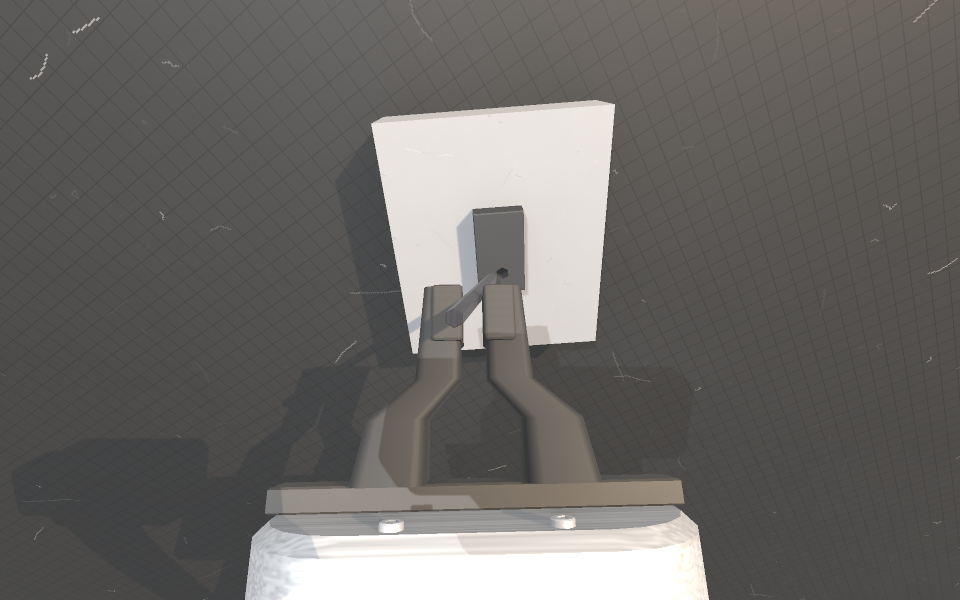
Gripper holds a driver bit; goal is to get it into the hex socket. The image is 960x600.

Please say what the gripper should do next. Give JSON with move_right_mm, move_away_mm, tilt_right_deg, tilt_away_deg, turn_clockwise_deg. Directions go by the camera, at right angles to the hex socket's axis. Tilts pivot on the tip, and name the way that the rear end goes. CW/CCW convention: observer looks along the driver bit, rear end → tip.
{"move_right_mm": 4.5, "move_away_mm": 0.3, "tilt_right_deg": 7, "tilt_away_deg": 20, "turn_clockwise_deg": -4}
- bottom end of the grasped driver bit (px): (491, 278)
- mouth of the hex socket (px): (502, 273)
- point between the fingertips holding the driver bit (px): (472, 292)
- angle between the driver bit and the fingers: 64°
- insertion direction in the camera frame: [-0.02, -0.49, 0.87]
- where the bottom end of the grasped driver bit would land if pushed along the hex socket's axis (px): (491, 274)
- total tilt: 21°
